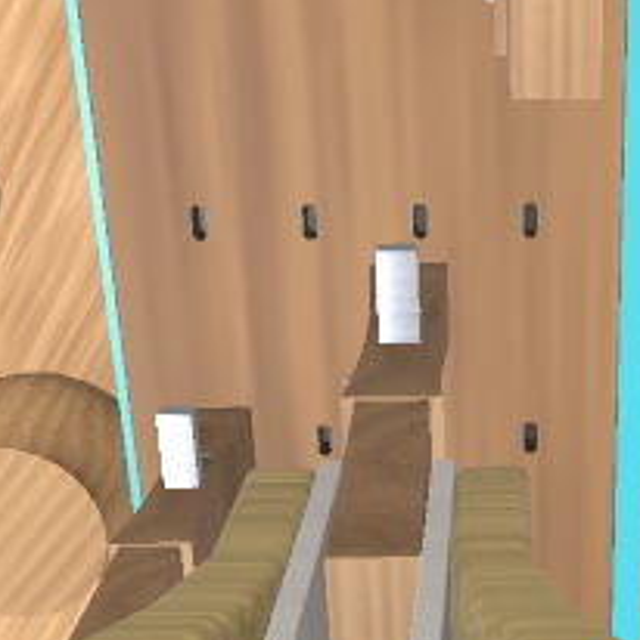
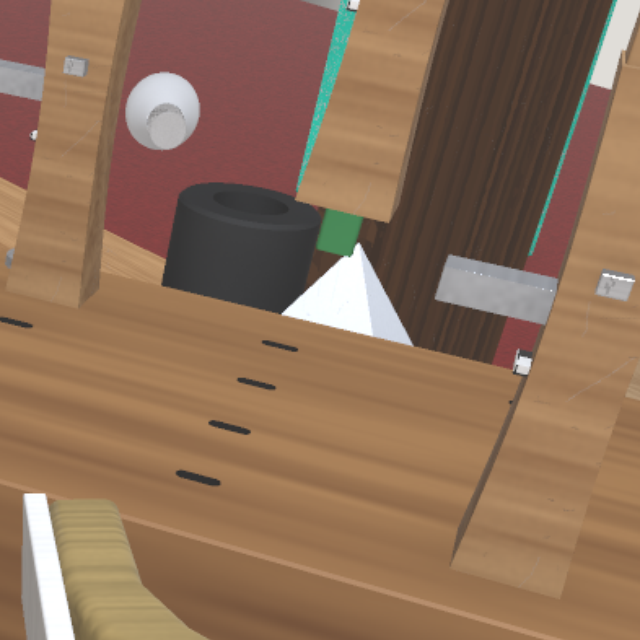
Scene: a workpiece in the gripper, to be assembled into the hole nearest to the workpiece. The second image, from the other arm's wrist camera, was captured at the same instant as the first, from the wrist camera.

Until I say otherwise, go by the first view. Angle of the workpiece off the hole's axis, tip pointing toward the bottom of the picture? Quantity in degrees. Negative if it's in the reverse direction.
-1

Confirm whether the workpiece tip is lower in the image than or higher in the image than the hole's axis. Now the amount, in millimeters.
Lower, 4.8 mm
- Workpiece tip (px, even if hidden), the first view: (411, 291)
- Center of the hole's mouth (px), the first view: (420, 221)
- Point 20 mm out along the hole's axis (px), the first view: (413, 258)
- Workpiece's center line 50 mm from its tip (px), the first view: (394, 448)
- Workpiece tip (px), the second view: (333, 251)
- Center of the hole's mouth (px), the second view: (256, 383)
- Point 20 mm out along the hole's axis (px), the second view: (297, 214)
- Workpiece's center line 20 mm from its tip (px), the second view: (388, 60)
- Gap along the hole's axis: 17.0 mm
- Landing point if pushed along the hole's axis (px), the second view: (296, 395)
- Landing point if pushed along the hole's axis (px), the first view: (417, 258)

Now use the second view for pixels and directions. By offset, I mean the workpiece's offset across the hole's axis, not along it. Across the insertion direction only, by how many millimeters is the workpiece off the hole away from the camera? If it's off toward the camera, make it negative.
-1.0 mm

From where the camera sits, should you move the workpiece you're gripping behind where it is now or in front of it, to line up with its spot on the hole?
Behind

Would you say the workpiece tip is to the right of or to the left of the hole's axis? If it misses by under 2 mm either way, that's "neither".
Right

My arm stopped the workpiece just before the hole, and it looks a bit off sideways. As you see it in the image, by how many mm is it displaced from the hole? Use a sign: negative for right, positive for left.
-4.8 mm
